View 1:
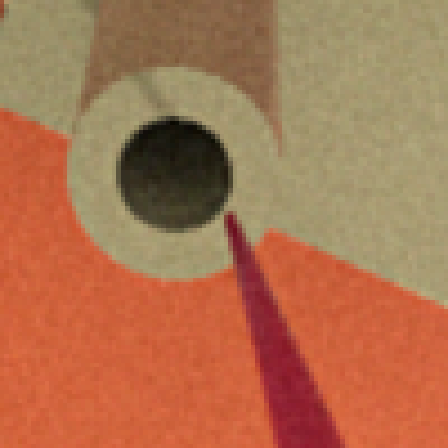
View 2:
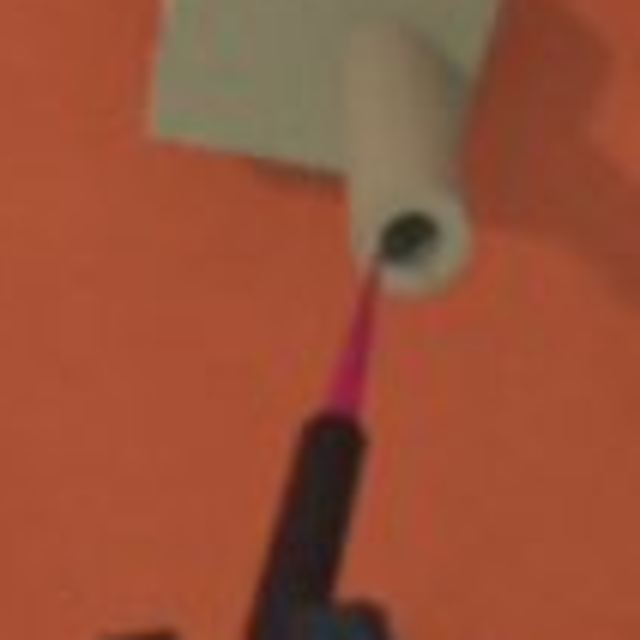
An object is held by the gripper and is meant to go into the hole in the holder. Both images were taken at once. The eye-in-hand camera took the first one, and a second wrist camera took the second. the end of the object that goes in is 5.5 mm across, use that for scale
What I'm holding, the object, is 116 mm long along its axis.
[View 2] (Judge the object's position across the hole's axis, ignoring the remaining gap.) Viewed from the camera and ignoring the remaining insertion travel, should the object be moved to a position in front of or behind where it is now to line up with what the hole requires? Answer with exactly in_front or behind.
behind

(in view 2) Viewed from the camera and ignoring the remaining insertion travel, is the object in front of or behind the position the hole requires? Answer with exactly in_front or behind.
in_front

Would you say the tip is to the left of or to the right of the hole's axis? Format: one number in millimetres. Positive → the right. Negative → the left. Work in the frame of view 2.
-4

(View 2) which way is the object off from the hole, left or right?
left

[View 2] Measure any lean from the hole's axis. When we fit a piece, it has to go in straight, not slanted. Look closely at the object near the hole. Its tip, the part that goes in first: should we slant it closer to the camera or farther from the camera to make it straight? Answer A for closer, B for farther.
A

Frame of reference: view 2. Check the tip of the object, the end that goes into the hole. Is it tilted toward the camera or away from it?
Away from it

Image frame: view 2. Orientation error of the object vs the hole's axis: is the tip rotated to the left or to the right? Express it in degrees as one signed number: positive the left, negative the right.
-8.7
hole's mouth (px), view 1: [174, 175]
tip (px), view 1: [230, 218]
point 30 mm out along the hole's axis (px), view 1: [163, 300]
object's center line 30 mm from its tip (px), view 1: [292, 397]
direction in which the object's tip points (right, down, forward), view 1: [-0.19, -0.58, 0.79]
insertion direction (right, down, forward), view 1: [-0.05, -0.49, 0.87]
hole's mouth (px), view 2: [410, 241]
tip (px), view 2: [380, 250]
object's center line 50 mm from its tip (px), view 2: [333, 438]
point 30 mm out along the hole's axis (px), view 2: [428, 359]
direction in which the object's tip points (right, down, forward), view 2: [0.17, -0.62, 0.77]
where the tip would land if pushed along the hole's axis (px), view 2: [378, 234]
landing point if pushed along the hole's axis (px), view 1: [230, 201]
